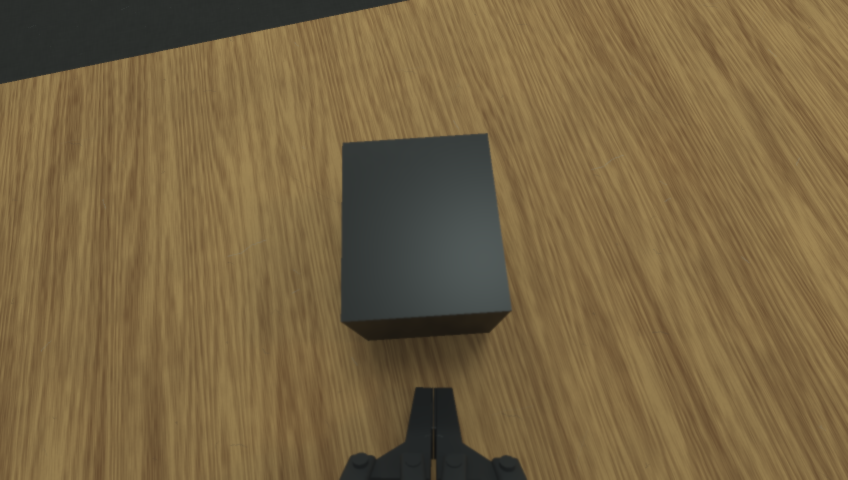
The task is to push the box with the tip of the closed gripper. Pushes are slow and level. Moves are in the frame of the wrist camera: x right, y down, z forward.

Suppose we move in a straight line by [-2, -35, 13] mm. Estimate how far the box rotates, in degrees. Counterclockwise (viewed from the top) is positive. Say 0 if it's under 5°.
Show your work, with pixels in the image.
The push goes from [433, 401] to [428, 305].
In the image, it goes mostly up.
The center of mass is at [422, 246]. Projected to the push's height, it's at [423, 259].
The push's line passes through the center of mass.
Pushing up, through the center of mass, slides it with almost no turn.
Answer: 0

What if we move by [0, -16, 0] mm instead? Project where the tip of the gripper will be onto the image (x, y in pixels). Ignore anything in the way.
[433, 360]

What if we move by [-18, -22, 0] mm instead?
[386, 343]
